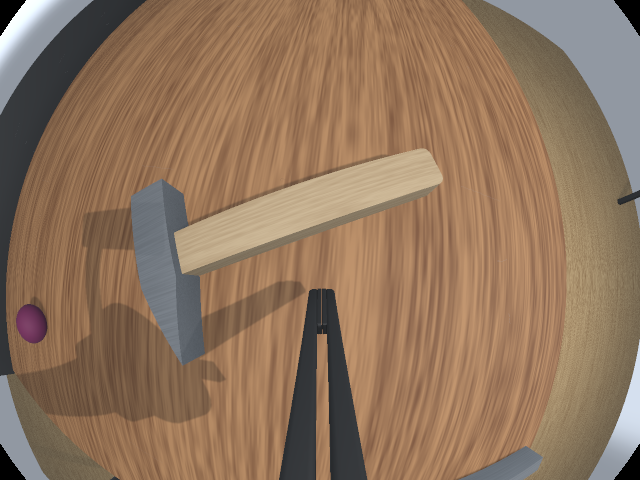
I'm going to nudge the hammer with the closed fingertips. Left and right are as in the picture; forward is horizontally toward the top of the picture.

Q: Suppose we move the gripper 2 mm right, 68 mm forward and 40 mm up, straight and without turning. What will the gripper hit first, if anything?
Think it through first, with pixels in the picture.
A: Path of the gripper's tip: (321, 293) to (326, 119)
Height above the table: 16 mm to 55 mm
Nothing is in the way.
Answer: Nothing
